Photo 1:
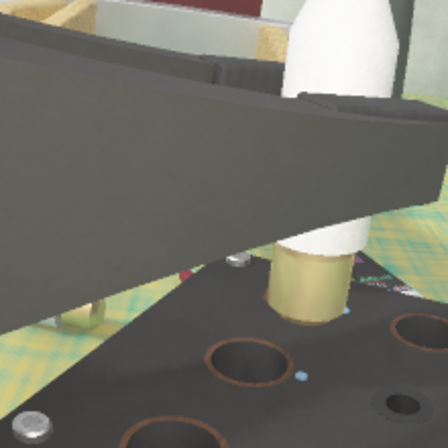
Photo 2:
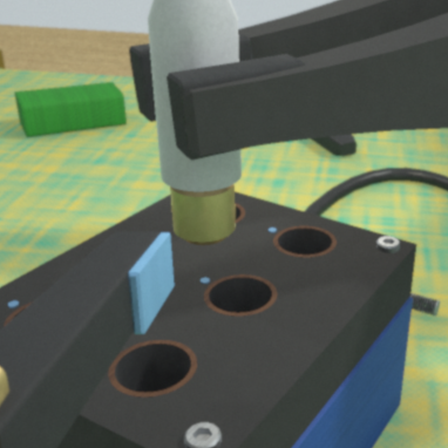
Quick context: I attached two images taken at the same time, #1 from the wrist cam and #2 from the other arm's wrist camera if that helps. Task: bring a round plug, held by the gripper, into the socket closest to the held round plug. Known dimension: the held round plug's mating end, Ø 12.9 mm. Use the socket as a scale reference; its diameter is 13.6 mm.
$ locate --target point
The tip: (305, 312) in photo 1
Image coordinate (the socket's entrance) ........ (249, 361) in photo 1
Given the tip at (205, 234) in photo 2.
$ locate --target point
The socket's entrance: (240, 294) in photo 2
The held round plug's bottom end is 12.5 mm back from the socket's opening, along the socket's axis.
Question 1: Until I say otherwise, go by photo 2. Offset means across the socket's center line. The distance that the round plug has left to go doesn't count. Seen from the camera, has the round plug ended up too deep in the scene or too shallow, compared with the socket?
Too deep
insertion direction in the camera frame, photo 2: [-0.05, 0.88, 0.47]
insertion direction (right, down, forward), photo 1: [-0.14, 0.96, 0.23]
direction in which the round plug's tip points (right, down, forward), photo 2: [-0.05, 0.88, 0.47]
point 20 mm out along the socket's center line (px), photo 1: (260, 259)
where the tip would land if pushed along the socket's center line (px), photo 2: (207, 284)
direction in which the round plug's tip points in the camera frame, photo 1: [-0.14, 0.96, 0.23]

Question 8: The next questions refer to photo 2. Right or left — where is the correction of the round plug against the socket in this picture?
Right

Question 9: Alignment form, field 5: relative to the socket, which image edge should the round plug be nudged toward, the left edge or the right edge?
Right edge

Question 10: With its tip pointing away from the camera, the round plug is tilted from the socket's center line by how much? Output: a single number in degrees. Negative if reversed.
0
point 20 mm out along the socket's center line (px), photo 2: (238, 212)
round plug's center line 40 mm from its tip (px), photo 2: (194, 45)
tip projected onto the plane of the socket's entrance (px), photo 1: (296, 373)
